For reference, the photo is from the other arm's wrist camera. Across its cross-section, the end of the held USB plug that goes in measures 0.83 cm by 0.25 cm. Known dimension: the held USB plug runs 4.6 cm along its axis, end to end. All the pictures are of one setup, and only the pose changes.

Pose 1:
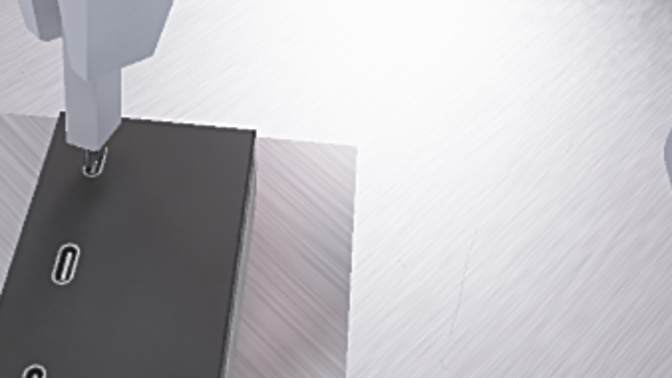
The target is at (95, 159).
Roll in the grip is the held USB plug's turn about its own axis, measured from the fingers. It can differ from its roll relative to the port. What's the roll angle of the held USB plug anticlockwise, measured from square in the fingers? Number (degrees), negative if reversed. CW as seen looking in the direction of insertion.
30

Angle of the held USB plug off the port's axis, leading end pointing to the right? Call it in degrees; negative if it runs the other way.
-4

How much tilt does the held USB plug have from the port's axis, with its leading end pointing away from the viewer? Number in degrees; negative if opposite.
-7

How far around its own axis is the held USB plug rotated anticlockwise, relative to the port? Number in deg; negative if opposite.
-15

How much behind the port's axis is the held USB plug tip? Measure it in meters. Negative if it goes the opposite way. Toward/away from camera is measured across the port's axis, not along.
0.0001
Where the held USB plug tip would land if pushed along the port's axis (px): (95, 159)

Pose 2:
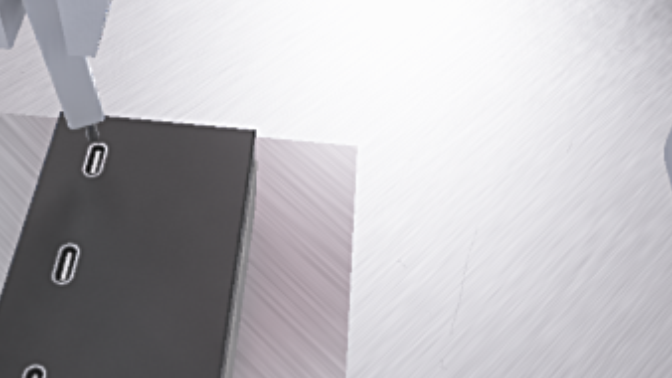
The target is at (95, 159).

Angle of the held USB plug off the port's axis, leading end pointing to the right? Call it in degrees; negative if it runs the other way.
8

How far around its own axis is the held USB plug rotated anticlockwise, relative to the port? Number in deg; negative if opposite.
22

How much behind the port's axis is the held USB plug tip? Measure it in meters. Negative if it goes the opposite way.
0.0023
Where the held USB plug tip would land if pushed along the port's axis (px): (94, 152)

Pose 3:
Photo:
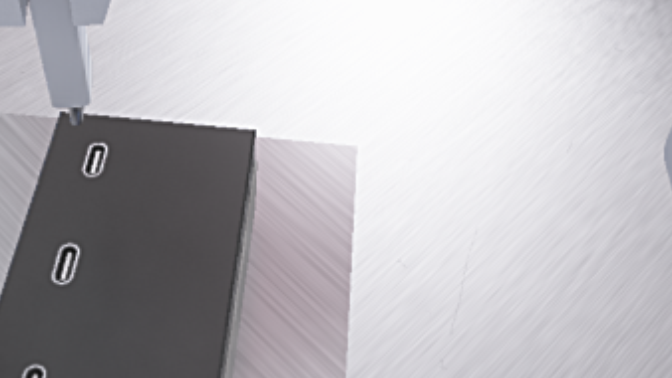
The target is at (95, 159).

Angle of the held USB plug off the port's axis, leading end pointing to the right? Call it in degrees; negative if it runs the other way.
3

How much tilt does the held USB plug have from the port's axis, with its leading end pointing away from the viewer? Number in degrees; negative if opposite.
-2

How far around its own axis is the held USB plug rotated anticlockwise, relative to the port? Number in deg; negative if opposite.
10

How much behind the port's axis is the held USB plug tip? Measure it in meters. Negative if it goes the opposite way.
-0.0045
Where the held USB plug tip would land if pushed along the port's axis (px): (86, 176)

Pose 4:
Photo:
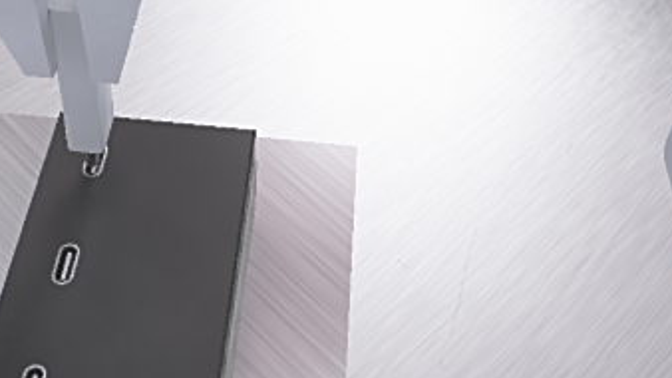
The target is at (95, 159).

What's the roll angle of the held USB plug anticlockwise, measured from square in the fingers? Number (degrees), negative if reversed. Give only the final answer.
0

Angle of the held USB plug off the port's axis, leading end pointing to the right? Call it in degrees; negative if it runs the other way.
0

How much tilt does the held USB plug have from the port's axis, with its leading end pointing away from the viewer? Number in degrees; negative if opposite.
0

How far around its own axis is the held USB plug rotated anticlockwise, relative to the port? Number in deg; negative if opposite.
0

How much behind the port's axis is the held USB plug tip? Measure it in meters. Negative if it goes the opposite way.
0.0000
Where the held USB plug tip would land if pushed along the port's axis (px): (95, 159)

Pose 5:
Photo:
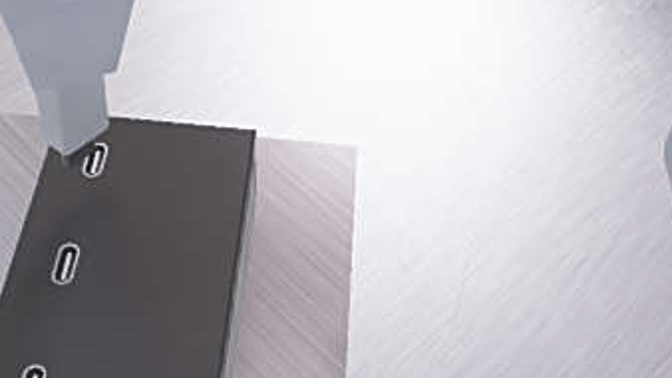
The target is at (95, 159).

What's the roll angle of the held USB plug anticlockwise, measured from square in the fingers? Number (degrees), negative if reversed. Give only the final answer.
27

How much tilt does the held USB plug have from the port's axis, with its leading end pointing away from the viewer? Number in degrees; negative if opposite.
-3

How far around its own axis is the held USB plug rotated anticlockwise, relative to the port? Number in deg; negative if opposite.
-35

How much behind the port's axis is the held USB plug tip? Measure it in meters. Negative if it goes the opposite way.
-0.0052
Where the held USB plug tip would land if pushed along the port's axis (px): (83, 179)

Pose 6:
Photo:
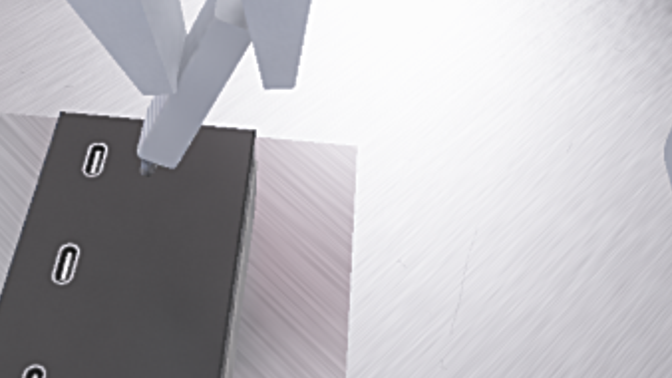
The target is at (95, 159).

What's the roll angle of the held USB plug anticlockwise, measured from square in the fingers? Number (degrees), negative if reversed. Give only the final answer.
-1

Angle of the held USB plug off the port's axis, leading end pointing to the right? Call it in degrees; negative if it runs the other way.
-20

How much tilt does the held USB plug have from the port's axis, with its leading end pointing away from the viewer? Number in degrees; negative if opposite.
8

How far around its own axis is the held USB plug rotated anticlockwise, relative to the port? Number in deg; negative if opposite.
1

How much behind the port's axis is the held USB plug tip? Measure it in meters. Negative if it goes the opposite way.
-0.0238
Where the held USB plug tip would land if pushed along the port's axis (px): (154, 239)

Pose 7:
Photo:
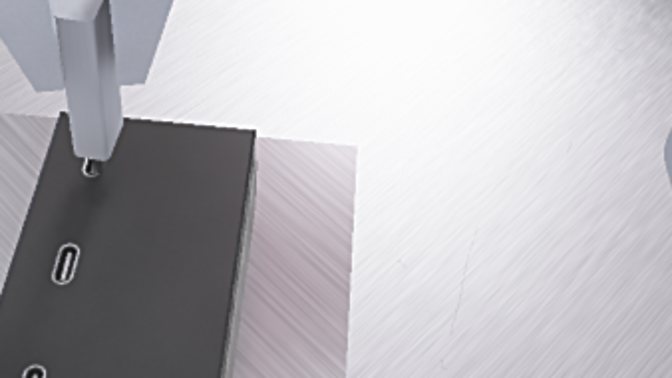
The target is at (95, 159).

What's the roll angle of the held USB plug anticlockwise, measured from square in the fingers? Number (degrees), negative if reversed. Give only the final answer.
-19

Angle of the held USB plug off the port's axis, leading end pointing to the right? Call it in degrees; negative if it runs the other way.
0

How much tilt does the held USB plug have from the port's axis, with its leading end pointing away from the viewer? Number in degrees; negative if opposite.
0

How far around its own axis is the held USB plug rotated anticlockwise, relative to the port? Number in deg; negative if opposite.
-5

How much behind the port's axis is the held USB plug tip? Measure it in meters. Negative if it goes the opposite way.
-0.0007
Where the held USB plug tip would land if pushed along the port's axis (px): (102, 161)

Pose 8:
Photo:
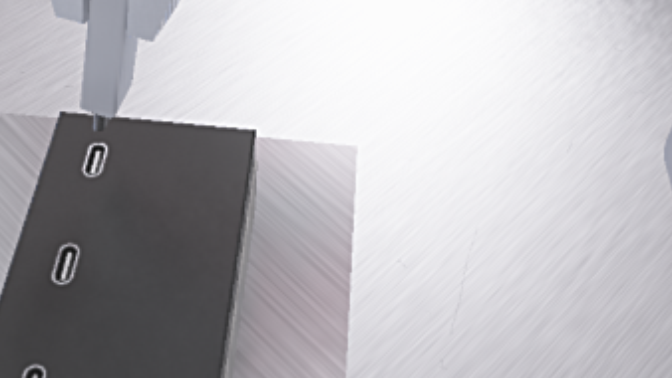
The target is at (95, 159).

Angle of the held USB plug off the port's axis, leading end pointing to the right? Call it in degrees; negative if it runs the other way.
-9

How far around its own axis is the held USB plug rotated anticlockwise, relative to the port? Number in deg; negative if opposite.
-8

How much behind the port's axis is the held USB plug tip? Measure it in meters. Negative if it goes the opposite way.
0.0004
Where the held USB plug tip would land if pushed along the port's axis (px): (107, 156)
